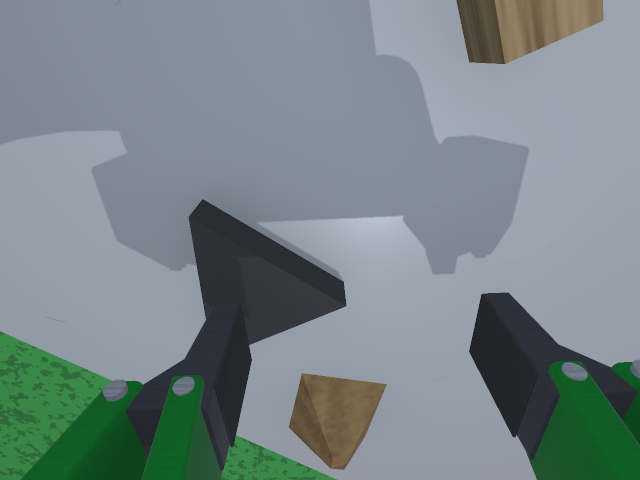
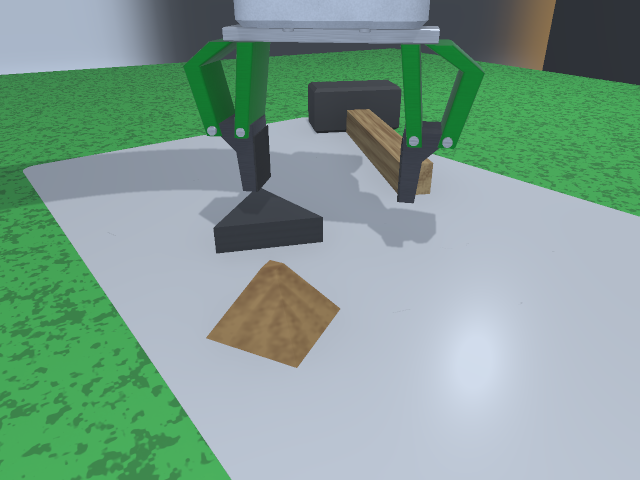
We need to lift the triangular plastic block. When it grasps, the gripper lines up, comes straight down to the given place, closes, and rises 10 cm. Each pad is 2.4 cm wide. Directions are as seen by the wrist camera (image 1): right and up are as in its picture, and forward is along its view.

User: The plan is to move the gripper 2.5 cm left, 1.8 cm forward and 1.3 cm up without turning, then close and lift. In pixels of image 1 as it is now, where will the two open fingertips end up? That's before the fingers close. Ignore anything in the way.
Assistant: (188, 285) and (384, 277)

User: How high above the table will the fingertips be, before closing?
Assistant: 0.9 cm

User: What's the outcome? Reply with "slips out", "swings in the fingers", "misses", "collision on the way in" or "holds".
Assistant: holds

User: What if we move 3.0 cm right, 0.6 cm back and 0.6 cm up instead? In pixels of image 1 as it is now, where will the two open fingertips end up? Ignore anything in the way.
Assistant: (343, 318) and (585, 309)

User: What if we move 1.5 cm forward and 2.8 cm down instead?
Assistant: (255, 398) and (456, 391)
